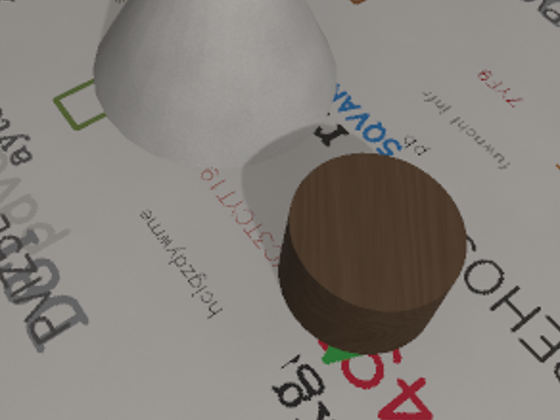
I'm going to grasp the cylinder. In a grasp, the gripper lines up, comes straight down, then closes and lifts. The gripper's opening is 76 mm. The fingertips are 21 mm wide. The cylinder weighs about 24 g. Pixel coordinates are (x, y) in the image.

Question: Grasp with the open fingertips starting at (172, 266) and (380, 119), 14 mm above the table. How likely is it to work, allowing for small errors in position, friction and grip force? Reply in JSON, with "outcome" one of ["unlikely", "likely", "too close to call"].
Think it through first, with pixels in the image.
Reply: Way in: clear.
The fingers overlap it by 14 mm from their tips.
They only catch its edge, so the first finger pushes it aside.
Answer: {"outcome": "unlikely"}
